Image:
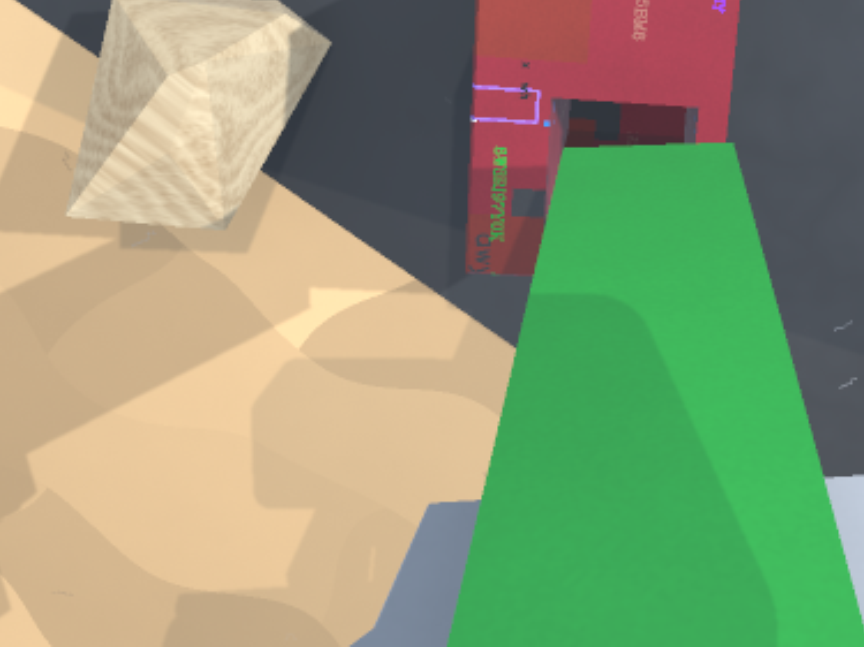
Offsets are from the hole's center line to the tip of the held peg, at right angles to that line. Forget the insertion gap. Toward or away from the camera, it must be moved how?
Away from the camera
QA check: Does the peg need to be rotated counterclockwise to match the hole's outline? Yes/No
No
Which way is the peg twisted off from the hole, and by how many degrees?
Counterclockwise, 5°
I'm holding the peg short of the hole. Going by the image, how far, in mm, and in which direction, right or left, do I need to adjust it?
5.9 mm, left
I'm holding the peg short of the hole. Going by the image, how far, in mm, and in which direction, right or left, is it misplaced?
5.9 mm, right
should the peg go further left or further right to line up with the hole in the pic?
further left
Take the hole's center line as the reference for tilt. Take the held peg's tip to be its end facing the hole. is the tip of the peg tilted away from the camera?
yes
